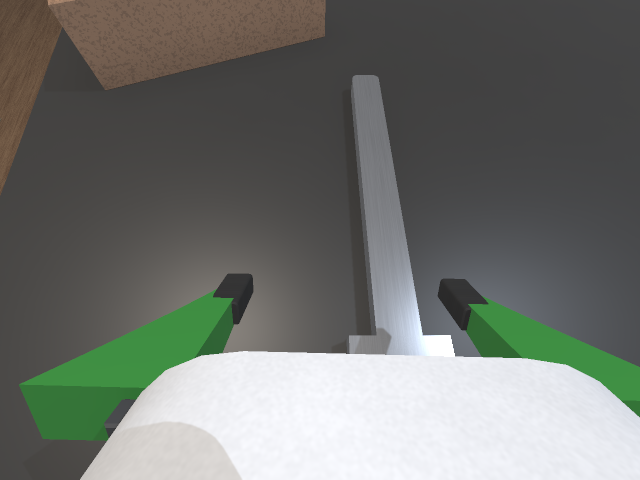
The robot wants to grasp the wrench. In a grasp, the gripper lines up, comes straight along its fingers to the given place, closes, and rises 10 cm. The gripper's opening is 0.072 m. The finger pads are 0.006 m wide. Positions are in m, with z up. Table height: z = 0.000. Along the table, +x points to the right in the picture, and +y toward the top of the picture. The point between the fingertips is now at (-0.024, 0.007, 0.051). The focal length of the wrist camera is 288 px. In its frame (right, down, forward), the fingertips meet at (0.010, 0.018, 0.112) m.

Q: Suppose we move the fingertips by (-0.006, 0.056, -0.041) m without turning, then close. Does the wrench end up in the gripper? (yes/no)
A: no
